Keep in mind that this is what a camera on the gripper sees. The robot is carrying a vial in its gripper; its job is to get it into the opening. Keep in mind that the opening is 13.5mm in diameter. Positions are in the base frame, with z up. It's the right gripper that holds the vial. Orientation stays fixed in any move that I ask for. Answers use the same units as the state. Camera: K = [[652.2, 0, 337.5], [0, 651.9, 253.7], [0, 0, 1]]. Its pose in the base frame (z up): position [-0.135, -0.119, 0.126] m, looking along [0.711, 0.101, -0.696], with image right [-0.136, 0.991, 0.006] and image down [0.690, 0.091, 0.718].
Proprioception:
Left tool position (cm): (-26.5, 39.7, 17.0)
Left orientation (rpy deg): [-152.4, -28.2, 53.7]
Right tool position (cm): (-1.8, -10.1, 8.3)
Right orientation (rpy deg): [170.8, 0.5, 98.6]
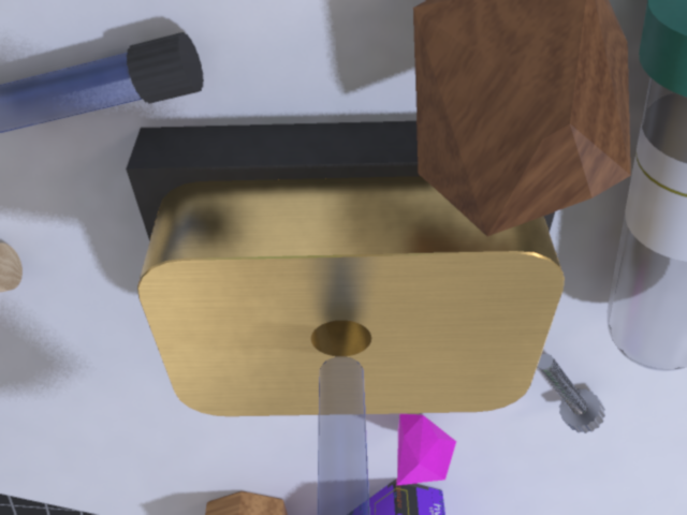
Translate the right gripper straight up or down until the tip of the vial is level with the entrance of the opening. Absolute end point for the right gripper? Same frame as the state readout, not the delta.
(-1.8, -10.1, 7.6)
